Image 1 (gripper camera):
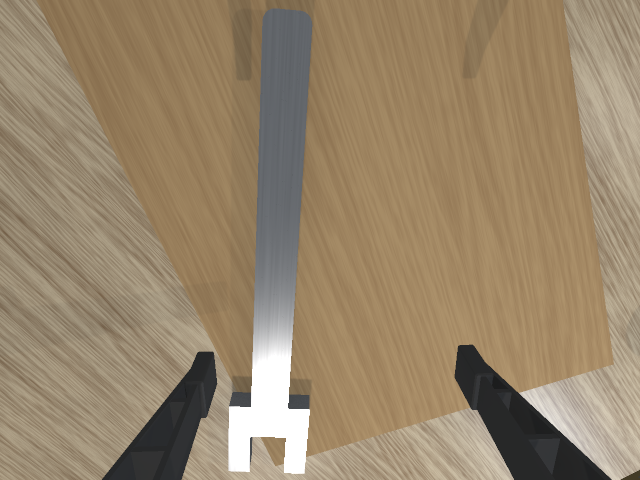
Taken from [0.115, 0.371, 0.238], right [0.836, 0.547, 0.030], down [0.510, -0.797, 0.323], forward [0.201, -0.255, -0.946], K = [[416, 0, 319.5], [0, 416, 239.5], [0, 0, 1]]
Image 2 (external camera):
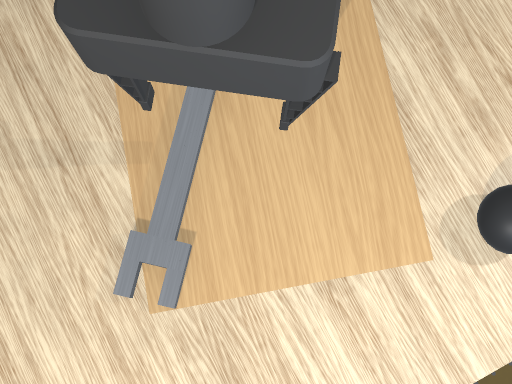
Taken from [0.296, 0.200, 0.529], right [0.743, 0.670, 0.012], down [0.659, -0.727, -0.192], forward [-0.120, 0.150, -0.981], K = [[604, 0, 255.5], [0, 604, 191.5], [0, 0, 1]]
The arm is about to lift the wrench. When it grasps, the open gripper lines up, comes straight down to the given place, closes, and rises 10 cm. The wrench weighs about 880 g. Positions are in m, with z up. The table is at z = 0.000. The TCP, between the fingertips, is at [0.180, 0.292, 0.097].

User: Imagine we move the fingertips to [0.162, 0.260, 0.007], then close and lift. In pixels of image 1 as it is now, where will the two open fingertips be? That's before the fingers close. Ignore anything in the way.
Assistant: [194, 301] and [350, 298]

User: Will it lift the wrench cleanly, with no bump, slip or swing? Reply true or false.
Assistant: true
